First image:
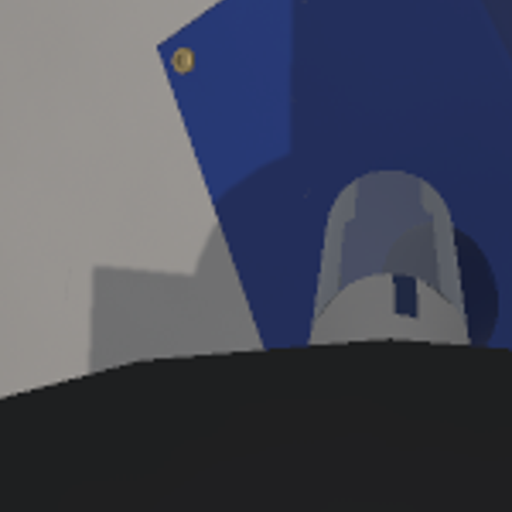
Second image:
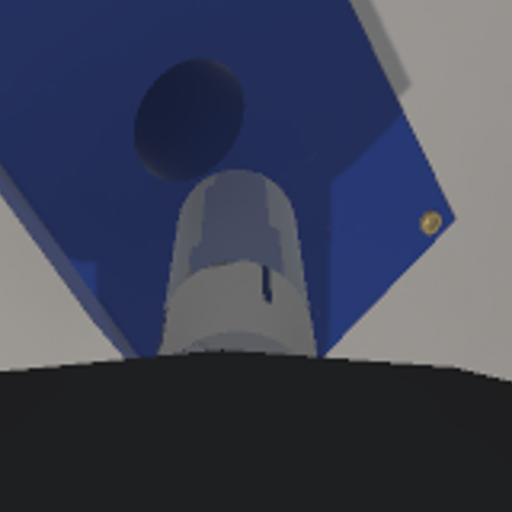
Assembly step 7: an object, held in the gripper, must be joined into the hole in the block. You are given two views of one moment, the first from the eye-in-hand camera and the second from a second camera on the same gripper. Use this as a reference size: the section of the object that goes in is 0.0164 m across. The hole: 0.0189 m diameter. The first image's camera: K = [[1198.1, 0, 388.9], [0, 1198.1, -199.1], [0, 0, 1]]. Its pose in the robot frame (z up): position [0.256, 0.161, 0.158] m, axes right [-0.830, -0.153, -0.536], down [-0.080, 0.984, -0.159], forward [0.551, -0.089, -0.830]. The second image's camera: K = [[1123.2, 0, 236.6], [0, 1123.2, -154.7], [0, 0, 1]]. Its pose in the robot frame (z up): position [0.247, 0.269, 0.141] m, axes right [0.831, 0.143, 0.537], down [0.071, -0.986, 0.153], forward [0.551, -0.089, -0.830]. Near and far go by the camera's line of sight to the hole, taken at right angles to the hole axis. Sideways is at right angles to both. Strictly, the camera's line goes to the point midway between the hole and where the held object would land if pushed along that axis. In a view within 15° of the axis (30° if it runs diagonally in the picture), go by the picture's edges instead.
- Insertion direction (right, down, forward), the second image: [-0.54, -0.15, 0.83]
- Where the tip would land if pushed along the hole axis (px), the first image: (442, 216)

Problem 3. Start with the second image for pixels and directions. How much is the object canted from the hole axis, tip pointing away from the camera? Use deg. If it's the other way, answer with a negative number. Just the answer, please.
31.4

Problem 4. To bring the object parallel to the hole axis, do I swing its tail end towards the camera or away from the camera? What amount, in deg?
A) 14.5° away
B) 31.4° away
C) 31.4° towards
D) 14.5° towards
B
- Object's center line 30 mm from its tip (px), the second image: (236, 316)
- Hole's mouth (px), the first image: (437, 293)
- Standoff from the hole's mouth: 14 mm

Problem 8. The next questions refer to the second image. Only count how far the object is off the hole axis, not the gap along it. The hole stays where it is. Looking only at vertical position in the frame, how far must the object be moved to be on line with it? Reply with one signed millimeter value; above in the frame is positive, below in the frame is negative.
+8 mm

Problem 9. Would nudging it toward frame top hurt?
No
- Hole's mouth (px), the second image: (190, 120)
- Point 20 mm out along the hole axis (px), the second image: (265, 173)
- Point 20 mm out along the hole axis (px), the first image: (357, 322)
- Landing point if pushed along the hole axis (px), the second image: (187, 186)
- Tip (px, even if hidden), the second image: (236, 226)
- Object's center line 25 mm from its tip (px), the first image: (389, 311)

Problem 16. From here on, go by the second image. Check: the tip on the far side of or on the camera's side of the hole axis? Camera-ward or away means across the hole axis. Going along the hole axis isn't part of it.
Far side

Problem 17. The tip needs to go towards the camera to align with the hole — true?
Yes
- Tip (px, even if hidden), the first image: (389, 230)

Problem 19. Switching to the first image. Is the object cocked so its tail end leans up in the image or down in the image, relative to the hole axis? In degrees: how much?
Down, 20.5°
